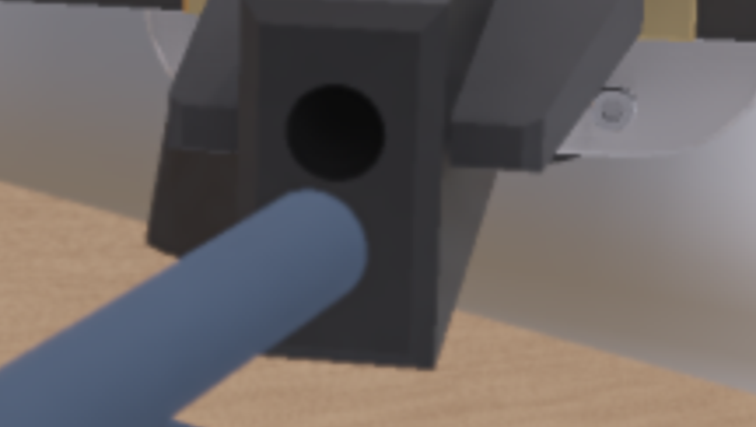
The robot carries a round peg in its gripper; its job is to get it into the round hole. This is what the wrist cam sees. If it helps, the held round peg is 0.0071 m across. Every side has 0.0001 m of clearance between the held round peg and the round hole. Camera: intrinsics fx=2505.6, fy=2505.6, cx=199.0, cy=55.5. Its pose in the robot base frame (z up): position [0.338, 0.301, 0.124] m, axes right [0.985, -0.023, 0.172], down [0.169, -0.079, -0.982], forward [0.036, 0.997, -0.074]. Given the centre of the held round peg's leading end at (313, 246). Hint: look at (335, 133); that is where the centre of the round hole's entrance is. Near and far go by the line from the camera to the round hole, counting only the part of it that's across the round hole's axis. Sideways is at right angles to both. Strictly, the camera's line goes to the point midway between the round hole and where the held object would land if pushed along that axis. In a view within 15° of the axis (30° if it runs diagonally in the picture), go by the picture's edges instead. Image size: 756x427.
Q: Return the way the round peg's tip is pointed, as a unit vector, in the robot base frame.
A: [0.42, 0.88, 0.20]
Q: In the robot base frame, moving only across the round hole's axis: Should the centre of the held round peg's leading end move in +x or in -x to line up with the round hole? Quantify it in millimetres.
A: -x, 2 mm
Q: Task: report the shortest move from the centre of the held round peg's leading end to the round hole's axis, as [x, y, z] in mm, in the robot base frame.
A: [-2.3, 0.4, 0.3]
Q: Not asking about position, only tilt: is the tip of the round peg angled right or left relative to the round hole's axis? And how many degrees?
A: Right, 13 degrees
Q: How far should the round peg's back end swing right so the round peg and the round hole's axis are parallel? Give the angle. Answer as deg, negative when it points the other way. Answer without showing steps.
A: 13
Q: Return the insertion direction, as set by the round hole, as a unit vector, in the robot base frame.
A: [0.19, 0.96, 0.19]
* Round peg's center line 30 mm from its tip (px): (86, 395)
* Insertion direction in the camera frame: [0.20, -0.23, 0.95]
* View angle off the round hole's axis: 17 degrees
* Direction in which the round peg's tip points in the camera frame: [0.43, -0.19, 0.88]
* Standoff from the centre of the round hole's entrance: 25 mm
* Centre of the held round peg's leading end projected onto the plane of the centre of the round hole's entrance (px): (366, 143)
